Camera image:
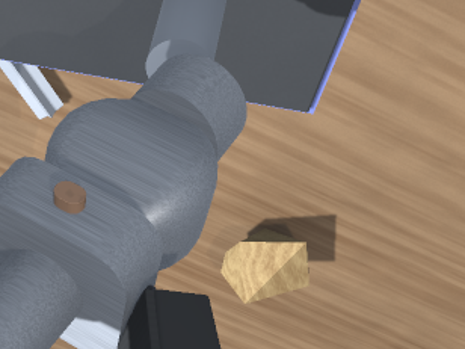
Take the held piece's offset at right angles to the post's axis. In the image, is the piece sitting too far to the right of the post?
Yes
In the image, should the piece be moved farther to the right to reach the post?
No
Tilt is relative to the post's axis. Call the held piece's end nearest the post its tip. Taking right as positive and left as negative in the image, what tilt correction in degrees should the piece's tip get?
-20.6°
